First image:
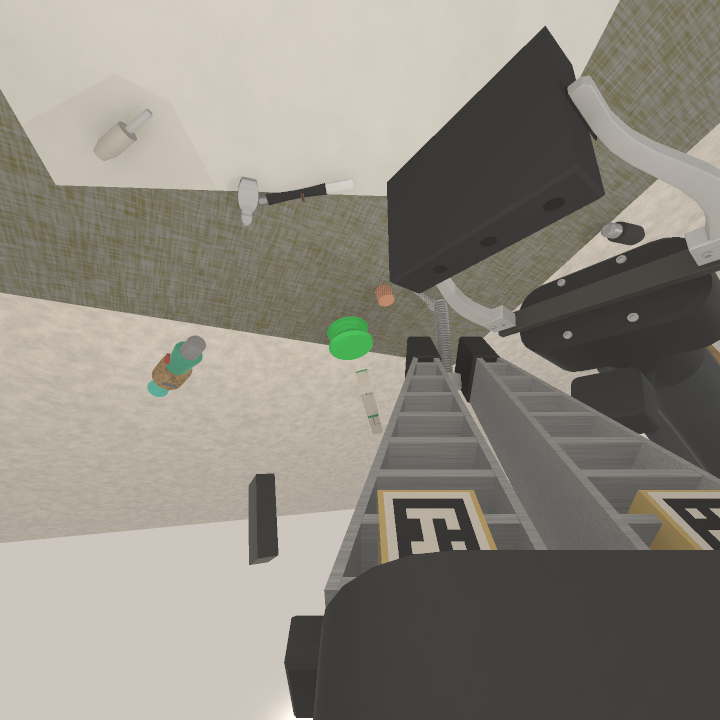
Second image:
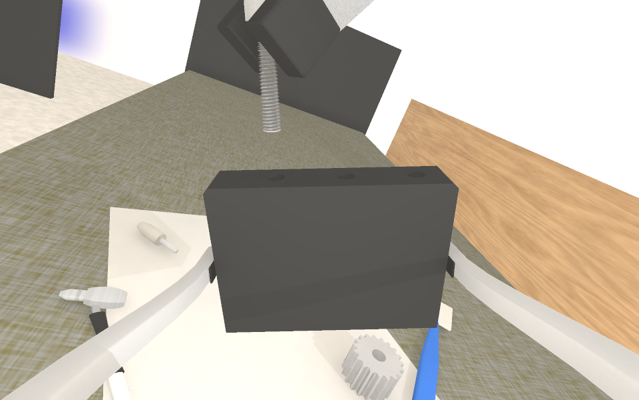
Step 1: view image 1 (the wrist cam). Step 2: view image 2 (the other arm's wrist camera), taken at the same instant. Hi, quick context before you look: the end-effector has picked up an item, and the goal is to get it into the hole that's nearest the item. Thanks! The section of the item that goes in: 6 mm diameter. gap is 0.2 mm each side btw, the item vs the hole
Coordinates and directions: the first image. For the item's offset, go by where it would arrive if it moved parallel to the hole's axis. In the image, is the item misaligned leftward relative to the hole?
Yes
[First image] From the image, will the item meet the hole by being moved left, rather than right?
No
